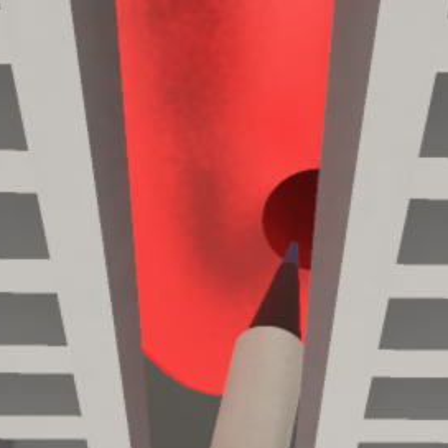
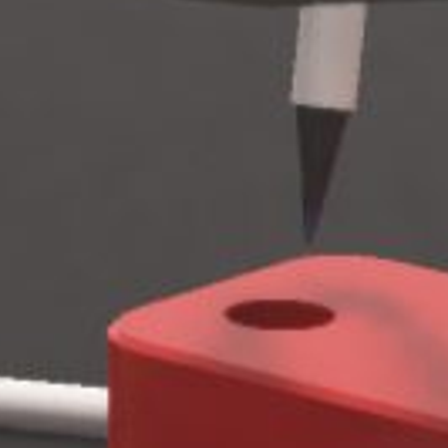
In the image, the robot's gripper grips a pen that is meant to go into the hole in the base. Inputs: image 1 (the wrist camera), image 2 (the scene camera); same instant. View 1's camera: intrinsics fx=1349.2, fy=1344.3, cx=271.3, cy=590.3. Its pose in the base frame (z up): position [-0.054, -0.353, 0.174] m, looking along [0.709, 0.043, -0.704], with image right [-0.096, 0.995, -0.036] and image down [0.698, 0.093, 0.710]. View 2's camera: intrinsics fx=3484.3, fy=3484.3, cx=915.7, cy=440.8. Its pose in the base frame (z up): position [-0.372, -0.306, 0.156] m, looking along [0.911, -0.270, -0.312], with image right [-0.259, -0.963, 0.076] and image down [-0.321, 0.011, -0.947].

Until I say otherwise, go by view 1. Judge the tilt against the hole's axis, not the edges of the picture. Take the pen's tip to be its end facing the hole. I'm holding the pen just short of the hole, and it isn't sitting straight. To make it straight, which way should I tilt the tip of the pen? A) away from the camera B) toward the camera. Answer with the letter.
A

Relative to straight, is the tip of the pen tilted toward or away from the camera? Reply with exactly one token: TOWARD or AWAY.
TOWARD

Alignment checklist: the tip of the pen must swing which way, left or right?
left

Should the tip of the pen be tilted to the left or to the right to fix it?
The tip should be tilted to the left.

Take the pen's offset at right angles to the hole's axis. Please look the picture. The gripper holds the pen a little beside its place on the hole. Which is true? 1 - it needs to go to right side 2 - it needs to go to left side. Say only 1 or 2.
1

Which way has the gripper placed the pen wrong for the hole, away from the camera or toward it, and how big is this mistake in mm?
Toward the camera, 2.5 mm.

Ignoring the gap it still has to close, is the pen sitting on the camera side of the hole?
Yes
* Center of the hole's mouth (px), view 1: (319, 221)
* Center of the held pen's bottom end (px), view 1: (294, 244)
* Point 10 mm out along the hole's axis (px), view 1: (318, 269)
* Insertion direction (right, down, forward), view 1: [0.04, -0.71, 0.70]
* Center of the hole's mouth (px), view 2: (280, 314)
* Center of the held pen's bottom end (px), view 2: (308, 244)
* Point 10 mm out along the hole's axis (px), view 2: (281, 232)
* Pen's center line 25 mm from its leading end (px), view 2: (331, 29)
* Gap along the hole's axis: 9.2 mm
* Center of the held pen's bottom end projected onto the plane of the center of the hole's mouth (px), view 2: (306, 320)
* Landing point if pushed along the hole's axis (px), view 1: (296, 200)
